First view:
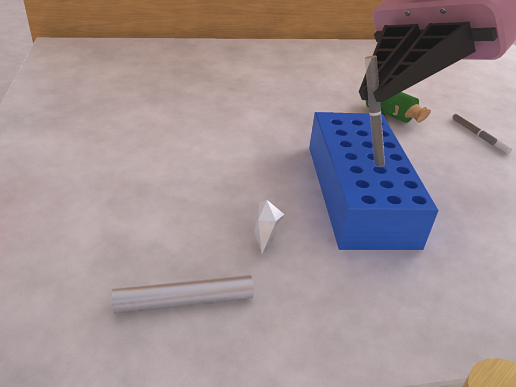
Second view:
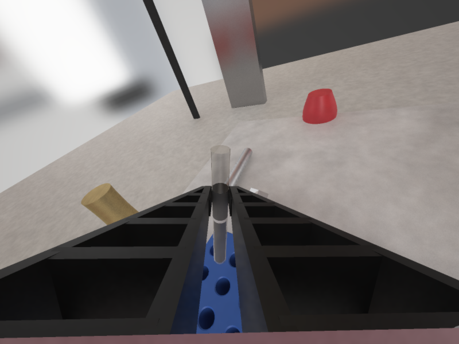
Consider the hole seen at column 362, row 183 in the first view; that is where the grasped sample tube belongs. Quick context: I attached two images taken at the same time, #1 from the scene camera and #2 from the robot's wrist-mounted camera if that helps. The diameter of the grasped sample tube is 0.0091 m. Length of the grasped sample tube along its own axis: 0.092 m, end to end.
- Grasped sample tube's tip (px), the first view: [379, 165]
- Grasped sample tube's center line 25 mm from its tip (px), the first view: [377, 138]
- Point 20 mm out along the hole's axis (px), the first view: [366, 164]
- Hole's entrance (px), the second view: [235, 259]
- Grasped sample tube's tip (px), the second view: [219, 258]
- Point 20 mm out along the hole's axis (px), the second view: [229, 248]
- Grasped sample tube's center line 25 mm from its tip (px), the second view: [220, 238]
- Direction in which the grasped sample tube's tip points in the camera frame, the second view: [-0.02, 0.83, 0.56]
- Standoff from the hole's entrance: 21.0 mm
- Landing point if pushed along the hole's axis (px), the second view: [227, 270]
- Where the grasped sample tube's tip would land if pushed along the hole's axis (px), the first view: [374, 184]
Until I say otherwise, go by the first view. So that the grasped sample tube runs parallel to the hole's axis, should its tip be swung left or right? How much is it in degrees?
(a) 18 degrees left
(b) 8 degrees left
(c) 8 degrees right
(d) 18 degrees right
a
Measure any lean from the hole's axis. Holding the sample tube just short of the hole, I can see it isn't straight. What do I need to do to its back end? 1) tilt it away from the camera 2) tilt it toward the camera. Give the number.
2
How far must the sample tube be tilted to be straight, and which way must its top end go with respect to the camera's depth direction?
7 degrees, top end toward the camera
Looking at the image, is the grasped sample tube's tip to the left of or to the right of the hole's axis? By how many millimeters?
10.6 mm right
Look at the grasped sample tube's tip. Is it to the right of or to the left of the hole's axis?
Right
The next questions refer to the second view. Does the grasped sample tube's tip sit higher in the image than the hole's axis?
No
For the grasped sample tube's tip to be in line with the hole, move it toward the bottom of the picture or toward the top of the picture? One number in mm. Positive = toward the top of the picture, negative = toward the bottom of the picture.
7.8
